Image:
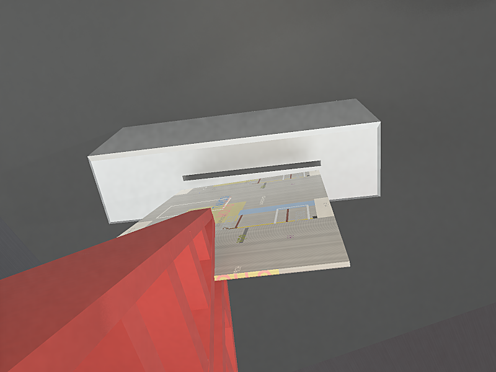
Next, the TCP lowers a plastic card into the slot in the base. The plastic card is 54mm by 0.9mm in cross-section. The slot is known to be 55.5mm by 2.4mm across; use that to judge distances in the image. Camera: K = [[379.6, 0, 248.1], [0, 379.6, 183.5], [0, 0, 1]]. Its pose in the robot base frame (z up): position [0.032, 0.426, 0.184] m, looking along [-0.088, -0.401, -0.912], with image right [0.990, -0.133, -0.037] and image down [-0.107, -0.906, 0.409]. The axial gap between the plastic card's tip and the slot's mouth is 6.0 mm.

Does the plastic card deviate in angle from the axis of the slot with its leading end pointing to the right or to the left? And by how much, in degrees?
Right, 6 degrees
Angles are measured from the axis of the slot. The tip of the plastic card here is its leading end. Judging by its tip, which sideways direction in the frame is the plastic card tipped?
Right
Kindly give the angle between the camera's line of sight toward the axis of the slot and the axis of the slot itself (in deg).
22 degrees
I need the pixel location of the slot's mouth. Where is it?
[250, 170]
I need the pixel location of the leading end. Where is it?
[248, 181]
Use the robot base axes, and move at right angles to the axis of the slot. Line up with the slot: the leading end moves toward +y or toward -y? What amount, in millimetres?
+y, 1.8 mm
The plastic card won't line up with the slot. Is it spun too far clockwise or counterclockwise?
It's spun 3° too far counterclockwise.
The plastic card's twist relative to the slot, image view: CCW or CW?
CCW
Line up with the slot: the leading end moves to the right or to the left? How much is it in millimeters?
Right, 0.5 mm
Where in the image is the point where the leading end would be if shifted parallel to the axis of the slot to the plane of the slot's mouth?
[249, 175]
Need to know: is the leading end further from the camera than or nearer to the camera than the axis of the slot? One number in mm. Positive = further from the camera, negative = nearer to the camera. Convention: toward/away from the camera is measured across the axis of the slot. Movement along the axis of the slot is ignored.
1.9
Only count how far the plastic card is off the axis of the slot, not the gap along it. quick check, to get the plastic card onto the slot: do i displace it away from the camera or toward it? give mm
toward the camera, 1.9 mm
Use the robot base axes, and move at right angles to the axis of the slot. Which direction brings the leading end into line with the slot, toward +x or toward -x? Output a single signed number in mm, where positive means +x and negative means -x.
0.9
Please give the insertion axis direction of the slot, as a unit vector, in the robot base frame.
[0.00, 0.00, -1.00]
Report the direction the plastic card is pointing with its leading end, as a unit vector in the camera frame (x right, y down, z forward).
[0.12, -0.20, 0.97]
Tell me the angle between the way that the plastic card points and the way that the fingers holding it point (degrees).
16 degrees
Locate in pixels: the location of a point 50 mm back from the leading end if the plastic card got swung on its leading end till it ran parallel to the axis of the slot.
[241, 256]
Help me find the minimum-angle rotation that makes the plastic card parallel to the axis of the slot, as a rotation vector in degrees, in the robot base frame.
[13, 3, 0]
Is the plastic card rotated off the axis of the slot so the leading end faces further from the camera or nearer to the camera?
Further
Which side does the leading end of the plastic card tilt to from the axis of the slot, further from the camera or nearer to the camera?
Further
